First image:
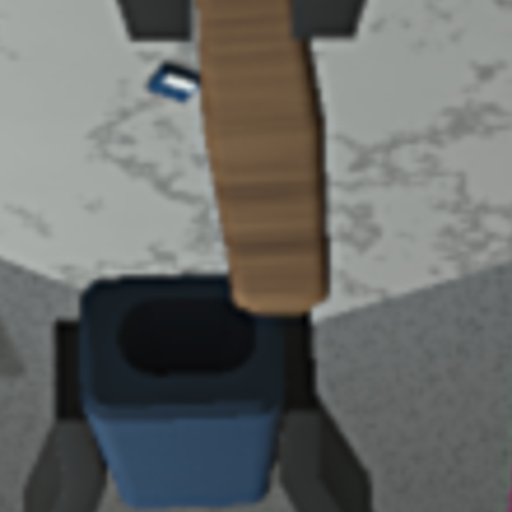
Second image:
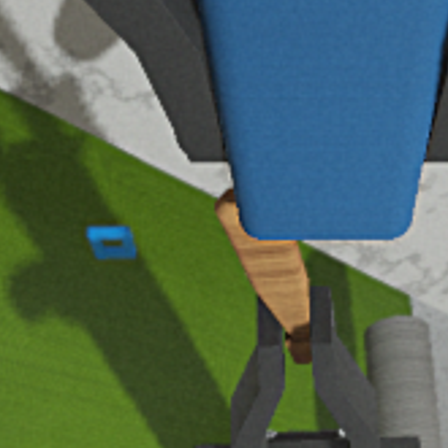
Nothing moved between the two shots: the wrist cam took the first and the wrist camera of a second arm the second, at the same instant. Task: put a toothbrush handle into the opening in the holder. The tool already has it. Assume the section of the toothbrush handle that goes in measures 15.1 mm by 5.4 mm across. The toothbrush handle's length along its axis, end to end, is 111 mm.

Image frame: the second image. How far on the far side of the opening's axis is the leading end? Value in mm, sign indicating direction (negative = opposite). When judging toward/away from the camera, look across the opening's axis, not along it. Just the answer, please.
3.9
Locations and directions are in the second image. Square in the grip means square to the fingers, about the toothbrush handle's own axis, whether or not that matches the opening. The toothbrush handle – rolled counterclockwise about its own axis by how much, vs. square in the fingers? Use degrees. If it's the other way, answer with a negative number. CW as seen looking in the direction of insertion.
0
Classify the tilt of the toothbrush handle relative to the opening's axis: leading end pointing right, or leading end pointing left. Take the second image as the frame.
left
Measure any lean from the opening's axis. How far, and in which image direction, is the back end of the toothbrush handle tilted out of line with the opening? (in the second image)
6° to the right
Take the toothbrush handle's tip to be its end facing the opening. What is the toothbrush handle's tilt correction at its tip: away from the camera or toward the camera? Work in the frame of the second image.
The tip needs 8° away from the camera.
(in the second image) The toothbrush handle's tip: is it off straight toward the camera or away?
Toward, by 8°.
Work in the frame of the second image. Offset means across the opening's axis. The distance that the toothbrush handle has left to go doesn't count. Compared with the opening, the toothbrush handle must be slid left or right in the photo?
Right
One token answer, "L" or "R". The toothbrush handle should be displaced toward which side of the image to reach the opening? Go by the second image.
R
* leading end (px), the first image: x=283, y=304
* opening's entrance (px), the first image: x=186, y=336
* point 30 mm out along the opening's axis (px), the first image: x=178, y=254
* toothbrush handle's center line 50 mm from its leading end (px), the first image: x=258, y=77
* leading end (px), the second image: x=245, y=193
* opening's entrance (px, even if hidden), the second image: x=320, y=186
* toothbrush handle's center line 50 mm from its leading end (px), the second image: x=283, y=291
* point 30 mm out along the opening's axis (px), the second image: x=321, y=273
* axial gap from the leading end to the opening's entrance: 5.4 mm
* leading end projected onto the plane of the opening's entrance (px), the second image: x=242, y=175
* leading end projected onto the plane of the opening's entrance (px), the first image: x=282, y=317
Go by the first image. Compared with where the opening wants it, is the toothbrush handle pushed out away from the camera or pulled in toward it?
Pushed out
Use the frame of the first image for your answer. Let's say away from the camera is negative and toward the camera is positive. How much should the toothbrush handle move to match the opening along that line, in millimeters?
+3.2 mm
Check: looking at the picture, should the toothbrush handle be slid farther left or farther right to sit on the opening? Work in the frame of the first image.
Farther left
